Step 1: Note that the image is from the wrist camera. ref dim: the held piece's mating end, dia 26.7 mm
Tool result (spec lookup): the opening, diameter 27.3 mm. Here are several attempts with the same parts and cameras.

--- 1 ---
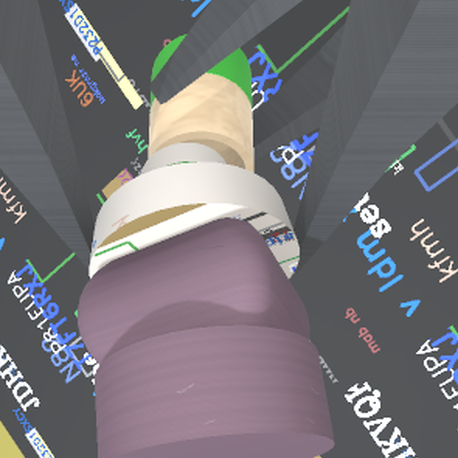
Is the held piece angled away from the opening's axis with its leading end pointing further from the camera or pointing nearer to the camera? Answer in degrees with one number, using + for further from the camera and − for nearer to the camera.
-0.1

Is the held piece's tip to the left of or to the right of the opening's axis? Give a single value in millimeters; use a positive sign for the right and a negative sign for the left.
-5.0

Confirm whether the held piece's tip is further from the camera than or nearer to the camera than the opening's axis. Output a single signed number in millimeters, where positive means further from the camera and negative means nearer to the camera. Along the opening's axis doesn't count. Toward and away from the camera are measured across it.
-3.0

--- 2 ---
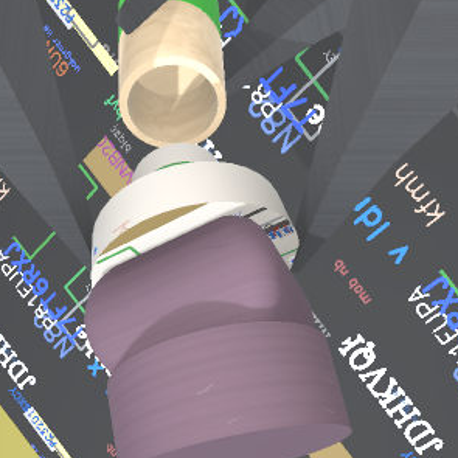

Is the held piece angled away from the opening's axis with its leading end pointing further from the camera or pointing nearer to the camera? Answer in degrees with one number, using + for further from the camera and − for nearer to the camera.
0.0

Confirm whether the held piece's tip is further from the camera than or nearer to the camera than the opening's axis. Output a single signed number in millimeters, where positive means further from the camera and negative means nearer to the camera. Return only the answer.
+3.2

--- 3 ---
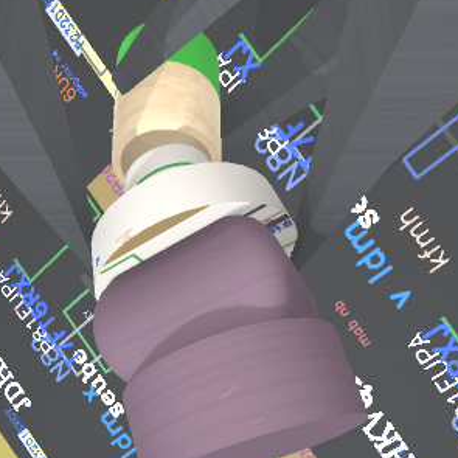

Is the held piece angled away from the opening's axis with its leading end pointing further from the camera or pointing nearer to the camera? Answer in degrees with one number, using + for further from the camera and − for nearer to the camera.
-0.3

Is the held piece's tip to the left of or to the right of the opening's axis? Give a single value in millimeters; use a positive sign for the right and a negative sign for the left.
-0.1

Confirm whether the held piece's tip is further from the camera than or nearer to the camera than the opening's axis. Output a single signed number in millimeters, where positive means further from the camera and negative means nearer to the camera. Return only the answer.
+0.3

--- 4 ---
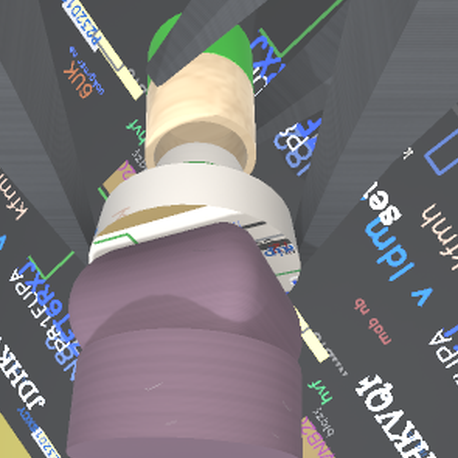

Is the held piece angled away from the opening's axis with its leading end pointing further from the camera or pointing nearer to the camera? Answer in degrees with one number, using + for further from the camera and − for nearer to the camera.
0.0

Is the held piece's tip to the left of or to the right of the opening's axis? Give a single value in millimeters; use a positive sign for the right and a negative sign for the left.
-0.4

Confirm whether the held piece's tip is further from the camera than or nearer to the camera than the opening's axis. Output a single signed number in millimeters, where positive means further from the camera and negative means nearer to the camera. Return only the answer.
+3.3

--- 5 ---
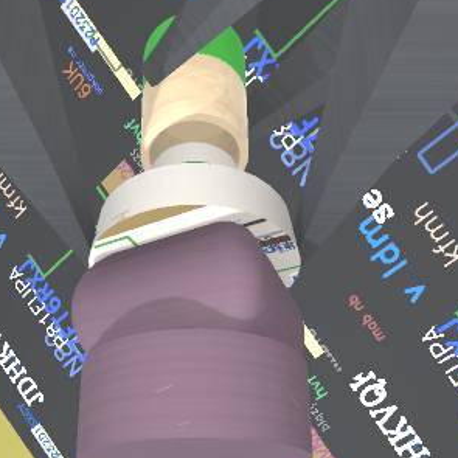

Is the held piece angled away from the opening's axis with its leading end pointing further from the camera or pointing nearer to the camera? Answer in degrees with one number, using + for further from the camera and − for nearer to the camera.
0.0

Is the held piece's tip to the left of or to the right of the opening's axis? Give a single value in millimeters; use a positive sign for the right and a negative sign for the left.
0.0

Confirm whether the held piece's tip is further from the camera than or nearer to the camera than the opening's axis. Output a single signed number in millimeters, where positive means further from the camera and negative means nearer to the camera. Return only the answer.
0.0

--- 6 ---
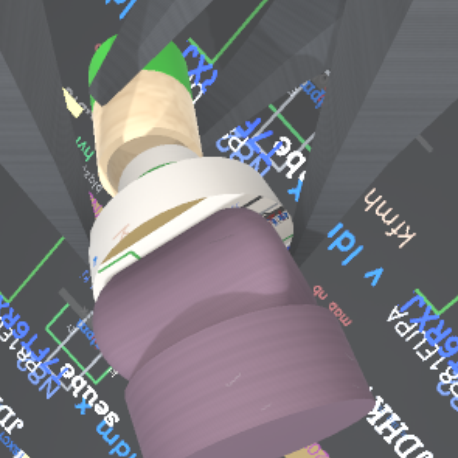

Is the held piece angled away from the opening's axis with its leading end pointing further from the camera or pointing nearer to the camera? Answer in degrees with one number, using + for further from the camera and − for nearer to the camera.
+0.3

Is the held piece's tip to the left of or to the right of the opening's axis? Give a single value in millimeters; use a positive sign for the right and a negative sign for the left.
+2.2

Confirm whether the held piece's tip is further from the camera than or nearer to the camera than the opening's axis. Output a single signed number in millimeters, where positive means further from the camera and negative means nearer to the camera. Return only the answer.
-2.8

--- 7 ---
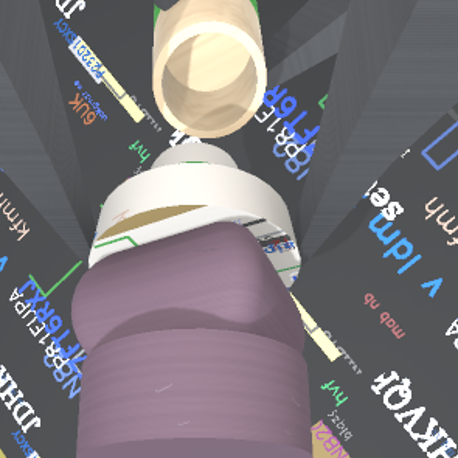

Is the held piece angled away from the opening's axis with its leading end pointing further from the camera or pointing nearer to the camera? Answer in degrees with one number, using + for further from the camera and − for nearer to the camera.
-9.8

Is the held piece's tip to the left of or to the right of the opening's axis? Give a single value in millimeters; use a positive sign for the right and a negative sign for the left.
-5.6

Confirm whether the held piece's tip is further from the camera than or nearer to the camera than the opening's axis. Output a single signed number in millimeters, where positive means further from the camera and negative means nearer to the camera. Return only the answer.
+14.8

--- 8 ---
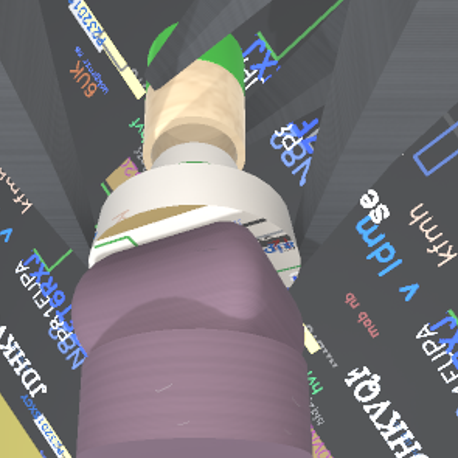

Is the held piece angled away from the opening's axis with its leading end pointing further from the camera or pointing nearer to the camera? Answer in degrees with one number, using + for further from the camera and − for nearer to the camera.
+0.3

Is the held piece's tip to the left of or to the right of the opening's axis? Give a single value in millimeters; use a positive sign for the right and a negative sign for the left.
+0.2

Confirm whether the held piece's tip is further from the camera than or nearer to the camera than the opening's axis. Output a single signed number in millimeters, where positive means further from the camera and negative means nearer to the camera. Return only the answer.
-6.3
